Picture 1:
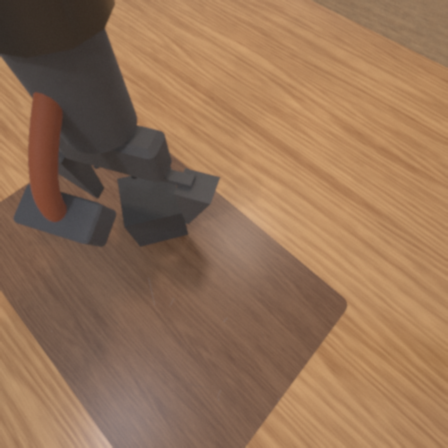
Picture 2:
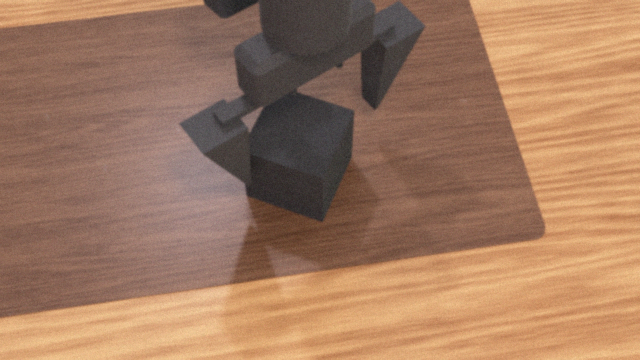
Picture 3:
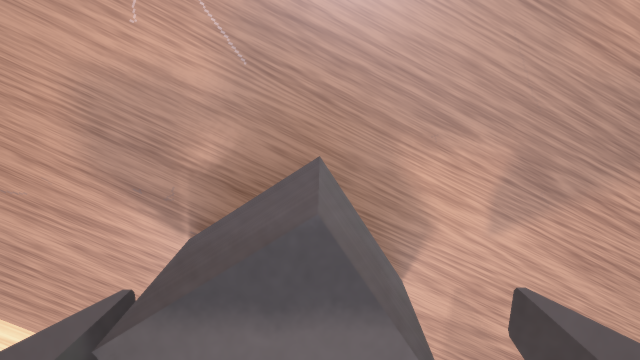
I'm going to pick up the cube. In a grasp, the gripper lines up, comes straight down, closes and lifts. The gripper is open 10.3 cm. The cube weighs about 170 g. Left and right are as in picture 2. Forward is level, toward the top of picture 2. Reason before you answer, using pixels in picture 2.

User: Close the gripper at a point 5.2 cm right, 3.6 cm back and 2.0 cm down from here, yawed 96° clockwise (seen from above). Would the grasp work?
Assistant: Open fingertips: [345, 145] and [427, 259]
Their height above the table: 1.5 cm
Way in: a finger hits the cube at [339, 114].
Answer: No
